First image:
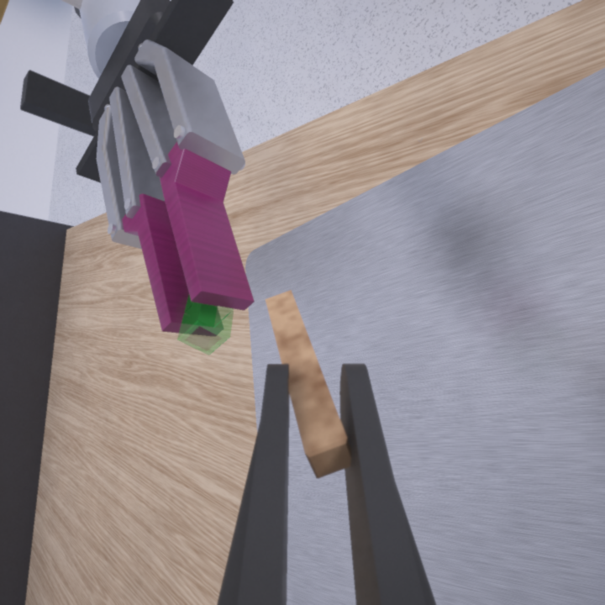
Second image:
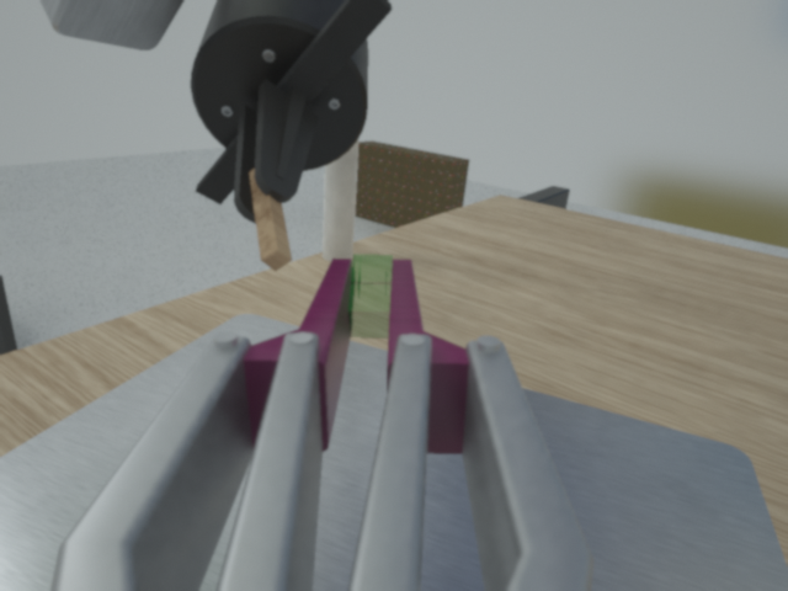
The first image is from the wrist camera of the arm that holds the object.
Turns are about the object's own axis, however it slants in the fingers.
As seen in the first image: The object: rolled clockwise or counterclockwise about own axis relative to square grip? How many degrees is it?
Counterclockwise, 16.5°
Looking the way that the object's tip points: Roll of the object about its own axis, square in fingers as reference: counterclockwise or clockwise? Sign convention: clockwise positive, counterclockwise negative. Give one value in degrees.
-16.5
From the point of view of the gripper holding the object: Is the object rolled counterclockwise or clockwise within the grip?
Counterclockwise
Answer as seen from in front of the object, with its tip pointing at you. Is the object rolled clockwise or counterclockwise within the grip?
Clockwise
